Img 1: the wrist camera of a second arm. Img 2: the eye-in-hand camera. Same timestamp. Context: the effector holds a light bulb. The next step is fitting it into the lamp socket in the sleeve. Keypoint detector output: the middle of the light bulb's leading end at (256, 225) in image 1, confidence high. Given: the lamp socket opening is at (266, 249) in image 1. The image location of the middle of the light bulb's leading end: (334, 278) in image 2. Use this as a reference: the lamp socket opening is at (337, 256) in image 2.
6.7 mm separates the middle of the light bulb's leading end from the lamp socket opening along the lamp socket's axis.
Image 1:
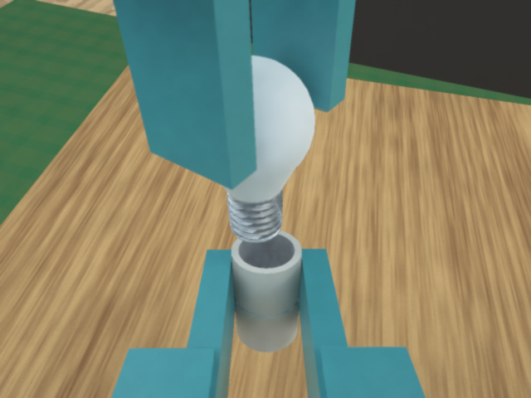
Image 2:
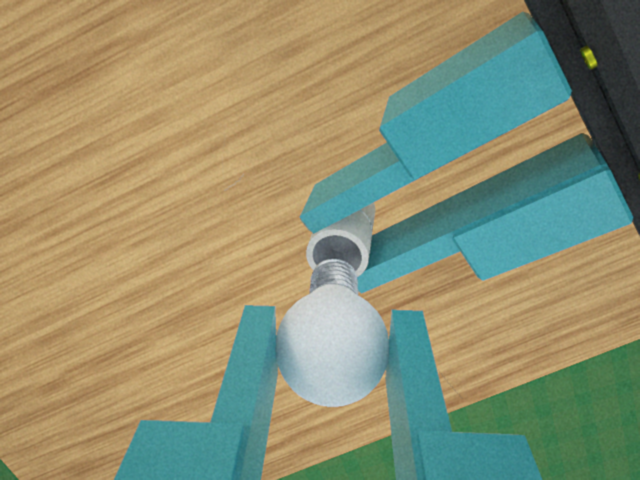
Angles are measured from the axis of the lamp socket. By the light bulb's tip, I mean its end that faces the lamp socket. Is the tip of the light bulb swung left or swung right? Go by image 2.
It's swung left.
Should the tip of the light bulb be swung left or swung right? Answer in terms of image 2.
It should be swung right.
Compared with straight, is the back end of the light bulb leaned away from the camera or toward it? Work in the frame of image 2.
Toward the camera
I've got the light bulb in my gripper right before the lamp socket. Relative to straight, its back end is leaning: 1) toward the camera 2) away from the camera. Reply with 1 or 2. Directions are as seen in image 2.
1
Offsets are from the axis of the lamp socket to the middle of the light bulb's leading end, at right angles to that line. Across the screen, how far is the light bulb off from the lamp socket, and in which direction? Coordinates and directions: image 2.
0.6 mm to the right
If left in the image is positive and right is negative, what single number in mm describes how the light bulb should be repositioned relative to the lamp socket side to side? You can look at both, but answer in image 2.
+0.6 mm
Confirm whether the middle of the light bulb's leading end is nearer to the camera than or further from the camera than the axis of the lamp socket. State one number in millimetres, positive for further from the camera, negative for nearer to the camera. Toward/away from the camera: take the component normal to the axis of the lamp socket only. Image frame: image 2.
3.1
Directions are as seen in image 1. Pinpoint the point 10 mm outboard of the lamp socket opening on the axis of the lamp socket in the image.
(266, 218)
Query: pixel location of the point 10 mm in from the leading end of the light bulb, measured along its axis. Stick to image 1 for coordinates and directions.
(254, 196)
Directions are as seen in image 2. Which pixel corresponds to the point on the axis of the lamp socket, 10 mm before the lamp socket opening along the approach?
(332, 275)
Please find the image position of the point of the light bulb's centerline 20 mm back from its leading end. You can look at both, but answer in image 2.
(332, 319)
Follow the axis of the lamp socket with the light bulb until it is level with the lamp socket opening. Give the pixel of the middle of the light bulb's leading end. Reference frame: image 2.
(337, 265)
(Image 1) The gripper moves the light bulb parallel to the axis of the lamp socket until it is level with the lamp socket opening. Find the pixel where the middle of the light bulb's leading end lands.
(256, 245)
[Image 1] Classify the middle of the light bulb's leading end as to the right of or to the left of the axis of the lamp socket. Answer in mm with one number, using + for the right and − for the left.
-2.6
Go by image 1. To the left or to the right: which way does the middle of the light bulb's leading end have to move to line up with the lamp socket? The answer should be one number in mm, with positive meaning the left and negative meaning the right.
-2.6
